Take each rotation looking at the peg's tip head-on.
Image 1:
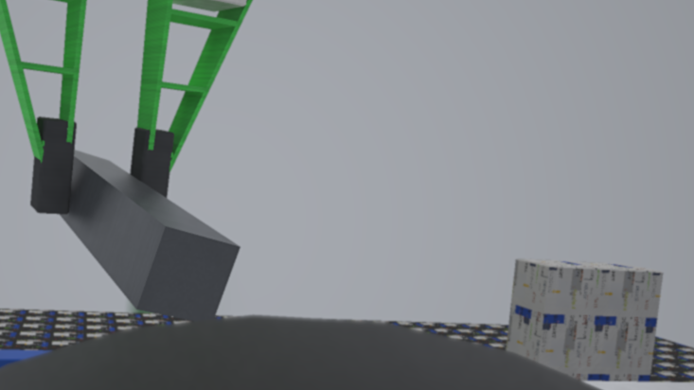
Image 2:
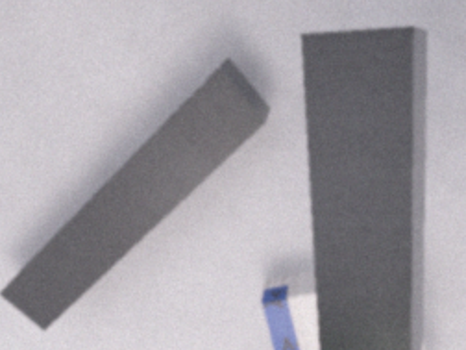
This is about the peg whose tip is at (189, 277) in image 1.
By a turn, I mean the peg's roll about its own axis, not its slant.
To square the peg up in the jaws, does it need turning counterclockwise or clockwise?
counterclockwise
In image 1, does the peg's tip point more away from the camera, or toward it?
toward
